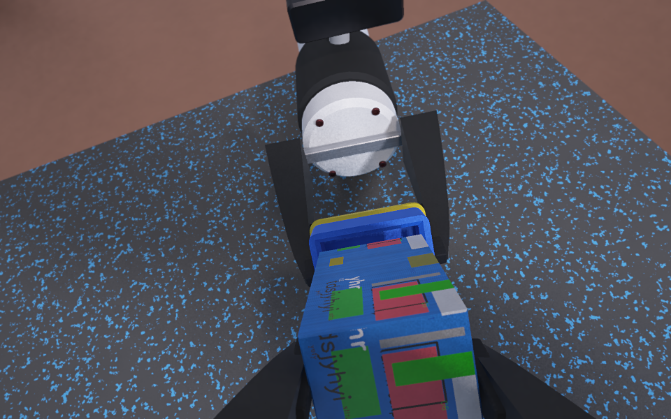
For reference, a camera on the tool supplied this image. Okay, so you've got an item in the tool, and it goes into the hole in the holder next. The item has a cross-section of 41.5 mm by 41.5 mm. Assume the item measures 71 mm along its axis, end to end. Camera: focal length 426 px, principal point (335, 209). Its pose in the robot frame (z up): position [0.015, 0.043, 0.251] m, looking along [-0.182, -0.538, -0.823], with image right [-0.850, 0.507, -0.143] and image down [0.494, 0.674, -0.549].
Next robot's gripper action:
It's lined up and straight, so slide it straight in.
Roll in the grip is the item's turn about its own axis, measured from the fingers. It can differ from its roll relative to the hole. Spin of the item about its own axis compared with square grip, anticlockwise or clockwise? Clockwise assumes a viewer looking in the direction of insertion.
Anticlockwise
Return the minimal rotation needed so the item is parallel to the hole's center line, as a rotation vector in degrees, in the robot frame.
[0, 0, 0]
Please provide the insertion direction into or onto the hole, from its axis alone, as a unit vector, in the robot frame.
[-0.31, -0.64, -0.70]
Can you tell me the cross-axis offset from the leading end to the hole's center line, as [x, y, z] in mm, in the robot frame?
[0.1, 0.3, -0.3]
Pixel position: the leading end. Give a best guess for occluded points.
(378, 290)
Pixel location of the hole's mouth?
(377, 281)
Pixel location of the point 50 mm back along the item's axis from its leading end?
(388, 355)
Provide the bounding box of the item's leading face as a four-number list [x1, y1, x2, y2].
[321, 235, 435, 342]
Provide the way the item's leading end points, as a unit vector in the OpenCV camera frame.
[0.04, -0.20, 0.98]
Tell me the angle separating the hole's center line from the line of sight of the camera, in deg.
21 deg
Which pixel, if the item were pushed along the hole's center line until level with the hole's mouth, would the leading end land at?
(377, 280)
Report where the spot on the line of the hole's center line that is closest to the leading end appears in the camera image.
(379, 291)
